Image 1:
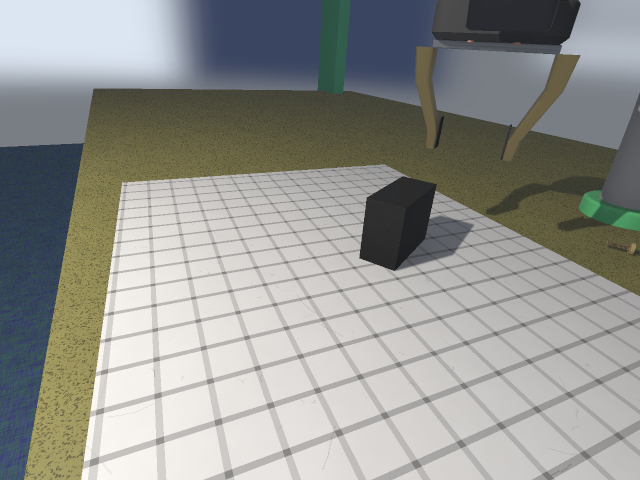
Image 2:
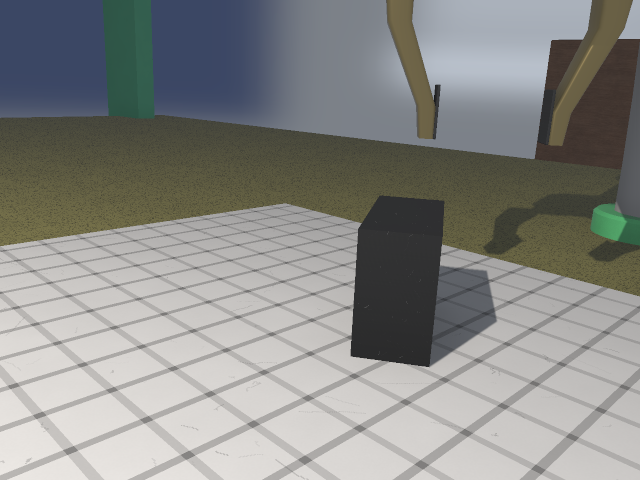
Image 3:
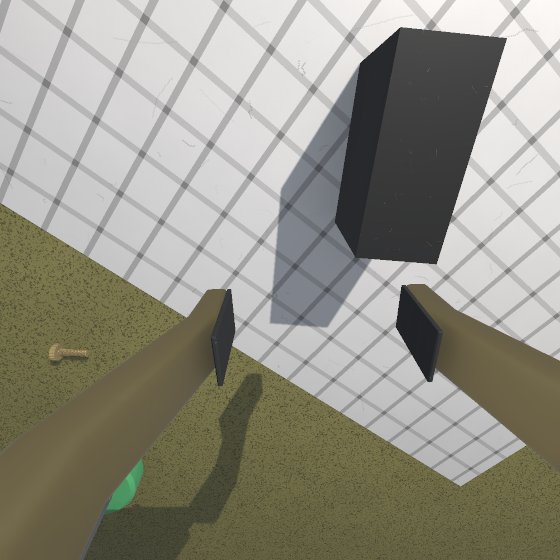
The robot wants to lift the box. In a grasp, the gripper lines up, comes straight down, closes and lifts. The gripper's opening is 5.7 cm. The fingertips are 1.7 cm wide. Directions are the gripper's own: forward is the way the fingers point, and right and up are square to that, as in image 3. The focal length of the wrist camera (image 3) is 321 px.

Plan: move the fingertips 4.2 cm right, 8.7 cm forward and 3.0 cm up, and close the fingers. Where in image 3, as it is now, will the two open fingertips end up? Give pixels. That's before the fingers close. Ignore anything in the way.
(326, 182) and (430, 178)

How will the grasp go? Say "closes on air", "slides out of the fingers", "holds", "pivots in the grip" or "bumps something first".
holds

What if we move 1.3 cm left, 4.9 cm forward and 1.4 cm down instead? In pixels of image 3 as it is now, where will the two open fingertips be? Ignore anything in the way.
(223, 286) and (335, 283)

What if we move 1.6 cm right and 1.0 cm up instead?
(278, 284) and (449, 280)
